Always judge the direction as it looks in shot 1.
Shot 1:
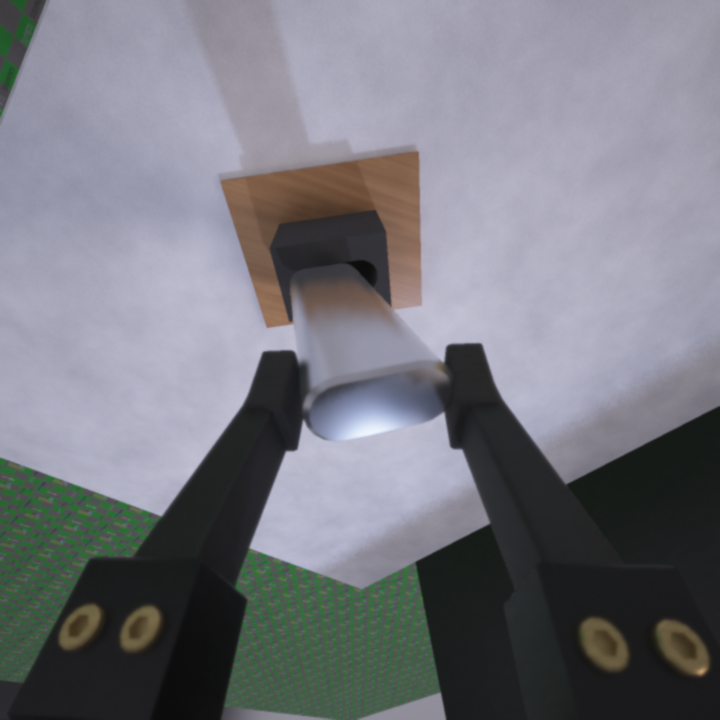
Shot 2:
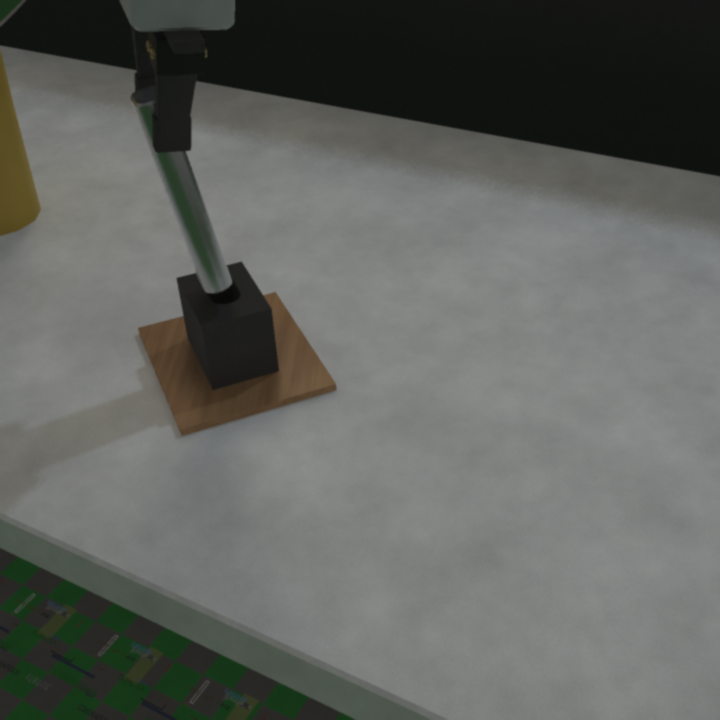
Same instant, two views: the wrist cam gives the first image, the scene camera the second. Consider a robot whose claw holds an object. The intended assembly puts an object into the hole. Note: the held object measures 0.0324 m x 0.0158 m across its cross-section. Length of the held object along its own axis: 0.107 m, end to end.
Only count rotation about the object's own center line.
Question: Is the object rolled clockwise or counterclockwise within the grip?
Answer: Counterclockwise

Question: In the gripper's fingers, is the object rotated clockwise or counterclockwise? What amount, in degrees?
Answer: Counterclockwise, 2 degrees
